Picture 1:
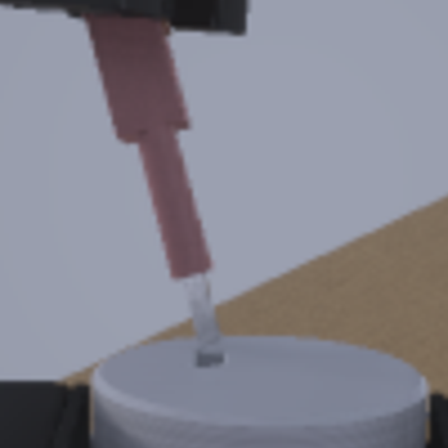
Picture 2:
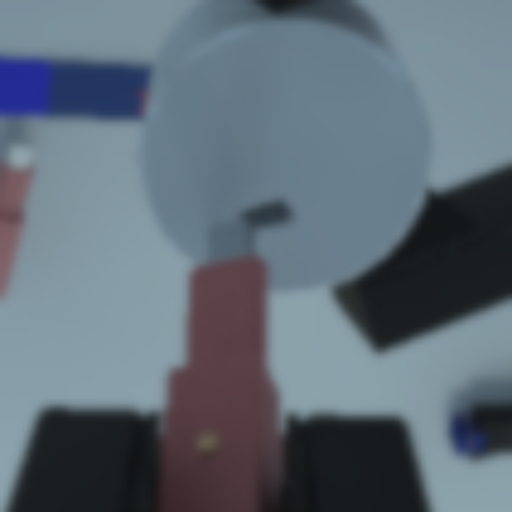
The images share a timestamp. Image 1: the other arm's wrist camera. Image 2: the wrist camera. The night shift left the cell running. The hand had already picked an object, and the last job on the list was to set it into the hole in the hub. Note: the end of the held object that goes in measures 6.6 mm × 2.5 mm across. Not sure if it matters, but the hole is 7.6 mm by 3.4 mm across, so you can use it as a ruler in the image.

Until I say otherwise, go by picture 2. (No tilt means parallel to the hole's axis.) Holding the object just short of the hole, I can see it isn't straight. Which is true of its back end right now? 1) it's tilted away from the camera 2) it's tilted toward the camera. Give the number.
1
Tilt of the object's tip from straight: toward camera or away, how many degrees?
Toward, 18.1°
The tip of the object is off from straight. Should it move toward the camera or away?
away
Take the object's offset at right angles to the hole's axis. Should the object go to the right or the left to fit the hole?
It should go to the right.
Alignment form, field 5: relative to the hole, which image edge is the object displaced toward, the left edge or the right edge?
Left edge
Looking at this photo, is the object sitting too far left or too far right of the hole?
It's sitting too far left.
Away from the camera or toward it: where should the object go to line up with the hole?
Toward it
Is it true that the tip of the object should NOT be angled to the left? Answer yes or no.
no
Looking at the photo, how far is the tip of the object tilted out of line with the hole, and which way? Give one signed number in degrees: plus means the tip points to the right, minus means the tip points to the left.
3.0°
